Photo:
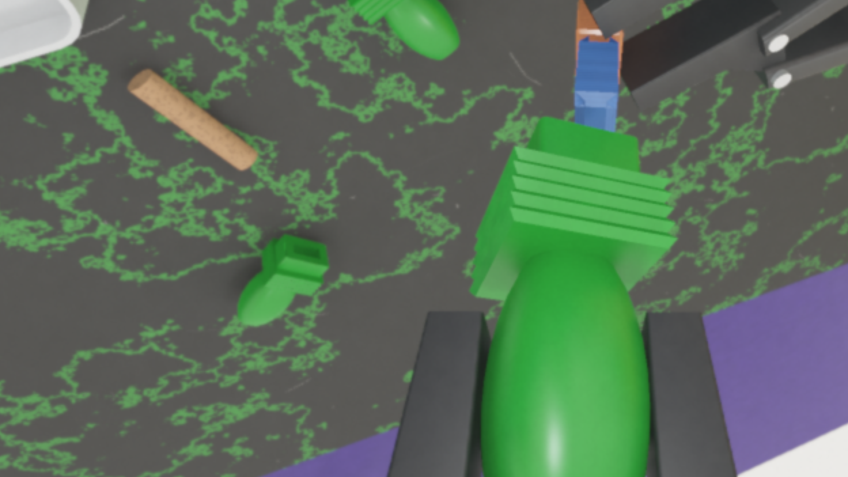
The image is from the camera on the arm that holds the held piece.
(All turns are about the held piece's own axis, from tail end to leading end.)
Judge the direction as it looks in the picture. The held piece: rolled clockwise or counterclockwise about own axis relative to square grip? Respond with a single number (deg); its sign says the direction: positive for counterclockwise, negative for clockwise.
-19
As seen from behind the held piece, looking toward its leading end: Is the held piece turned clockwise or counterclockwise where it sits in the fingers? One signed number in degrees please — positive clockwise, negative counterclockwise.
19
